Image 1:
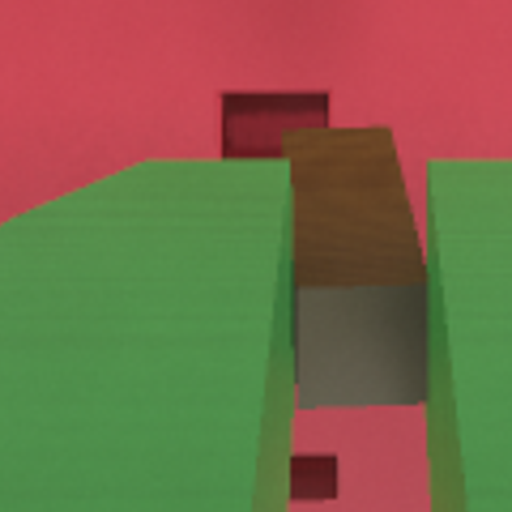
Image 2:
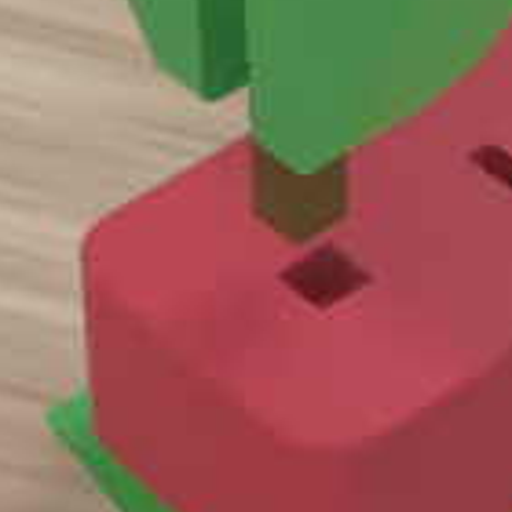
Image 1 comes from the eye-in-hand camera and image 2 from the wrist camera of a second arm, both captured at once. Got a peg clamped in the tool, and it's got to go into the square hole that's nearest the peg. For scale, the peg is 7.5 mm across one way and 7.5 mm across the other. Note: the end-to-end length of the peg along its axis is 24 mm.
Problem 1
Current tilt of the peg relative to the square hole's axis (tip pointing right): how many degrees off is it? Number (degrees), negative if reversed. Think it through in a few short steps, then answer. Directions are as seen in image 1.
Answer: Tip at (336, 178)
20 mm back along its center line: (358, 314)
If it were straight, that would be at (342, 315)
The difference has a component of 15.5 px right
At about 17.25 px/mm, that's 15.5 / 17.25 = 0.9 mm
Its rear end leans asin(0.9 / 20) = 3° that way, so its tip points left
Answer: -3
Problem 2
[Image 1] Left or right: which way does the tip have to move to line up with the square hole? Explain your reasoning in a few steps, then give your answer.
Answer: Tip at (336, 178), square hole at (275, 143)
Gap along the axis ≈ 6.7 mm
Pushed straight in, it lands at (334, 142)
Its miss has a component of 59.1 px right
Scale that way ≈ 13.95 px/mm
Offset = 59.1 / 13.95 = 4.2 mm
Answer: Left
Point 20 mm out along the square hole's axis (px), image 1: (271, 266)
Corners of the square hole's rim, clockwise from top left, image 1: (220, 94), (328, 92), (329, 192), (222, 193)
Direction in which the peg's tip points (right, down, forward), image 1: [-0.08, -0.28, 0.96]
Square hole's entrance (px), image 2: (324, 275)
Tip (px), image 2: (300, 215)
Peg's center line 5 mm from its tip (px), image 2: (299, 182)
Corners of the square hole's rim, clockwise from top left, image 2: (276, 273), (327, 243), (373, 277), (321, 308)
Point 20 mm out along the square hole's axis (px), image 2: (329, 146)
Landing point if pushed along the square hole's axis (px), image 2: (299, 256)
